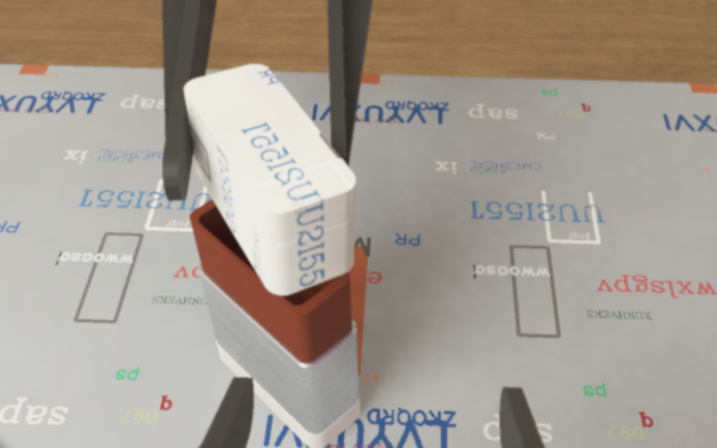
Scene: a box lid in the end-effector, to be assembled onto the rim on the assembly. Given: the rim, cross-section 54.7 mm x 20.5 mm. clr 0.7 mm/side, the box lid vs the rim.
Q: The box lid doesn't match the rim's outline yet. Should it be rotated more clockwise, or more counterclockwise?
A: It should be rotated more counterclockwise.
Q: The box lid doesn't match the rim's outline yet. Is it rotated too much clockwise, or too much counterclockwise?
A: It's rotated too much clockwise.
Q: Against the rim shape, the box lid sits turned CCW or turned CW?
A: CW
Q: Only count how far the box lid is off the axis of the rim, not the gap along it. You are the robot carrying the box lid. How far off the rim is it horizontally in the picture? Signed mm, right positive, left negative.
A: +2.4 mm
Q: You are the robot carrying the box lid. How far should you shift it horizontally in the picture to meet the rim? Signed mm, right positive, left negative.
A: -2.4 mm
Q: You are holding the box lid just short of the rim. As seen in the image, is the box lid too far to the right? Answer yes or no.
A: Yes
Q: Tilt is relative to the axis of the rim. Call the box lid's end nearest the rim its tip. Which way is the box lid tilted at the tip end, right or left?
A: Left
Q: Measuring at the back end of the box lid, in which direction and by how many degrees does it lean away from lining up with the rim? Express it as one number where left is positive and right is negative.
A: -3°
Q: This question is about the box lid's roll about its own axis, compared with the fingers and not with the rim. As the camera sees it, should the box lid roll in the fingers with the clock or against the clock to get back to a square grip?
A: with the clock
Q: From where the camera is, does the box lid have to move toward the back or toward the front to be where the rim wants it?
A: back
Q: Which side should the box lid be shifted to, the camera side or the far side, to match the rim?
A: The far side, 8.1 mm.
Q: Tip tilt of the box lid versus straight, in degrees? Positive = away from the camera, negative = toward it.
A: -3°
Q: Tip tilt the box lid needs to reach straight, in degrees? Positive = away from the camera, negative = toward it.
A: +3°
